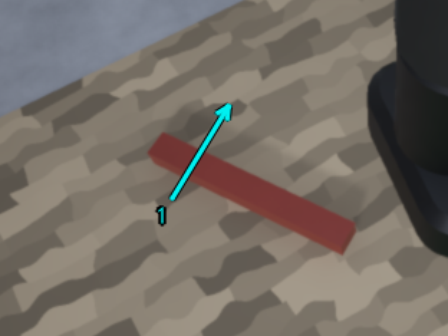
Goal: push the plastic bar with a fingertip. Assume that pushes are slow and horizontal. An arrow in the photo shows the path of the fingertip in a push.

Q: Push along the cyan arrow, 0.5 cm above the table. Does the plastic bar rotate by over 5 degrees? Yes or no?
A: Yes
